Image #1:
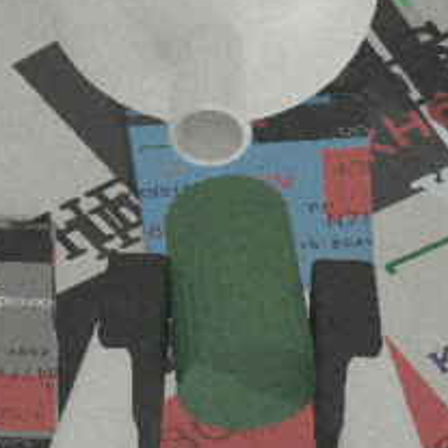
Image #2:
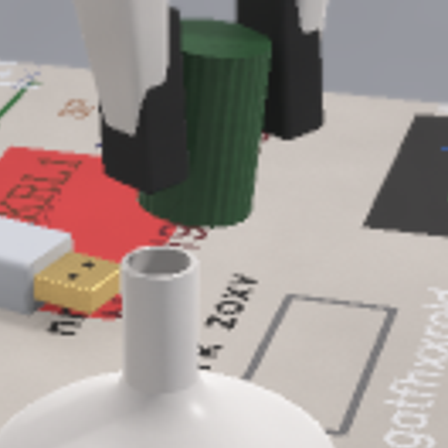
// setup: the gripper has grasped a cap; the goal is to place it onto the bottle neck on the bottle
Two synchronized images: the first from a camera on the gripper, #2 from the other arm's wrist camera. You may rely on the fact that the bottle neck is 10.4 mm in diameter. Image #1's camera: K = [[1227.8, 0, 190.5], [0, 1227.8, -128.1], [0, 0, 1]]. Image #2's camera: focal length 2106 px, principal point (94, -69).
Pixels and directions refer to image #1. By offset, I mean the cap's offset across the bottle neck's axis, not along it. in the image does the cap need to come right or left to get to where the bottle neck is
left

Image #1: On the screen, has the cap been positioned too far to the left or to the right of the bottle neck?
It has been positioned too far to the right.

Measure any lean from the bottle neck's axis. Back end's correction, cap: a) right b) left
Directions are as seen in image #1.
b

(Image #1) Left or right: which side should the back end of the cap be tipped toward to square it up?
Left

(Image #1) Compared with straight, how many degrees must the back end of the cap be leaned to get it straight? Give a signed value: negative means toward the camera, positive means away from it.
-3.7°

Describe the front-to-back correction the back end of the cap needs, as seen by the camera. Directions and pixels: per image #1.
Leaning toward the camera

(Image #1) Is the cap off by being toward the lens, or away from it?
Away from the lens, 4.7 mm.
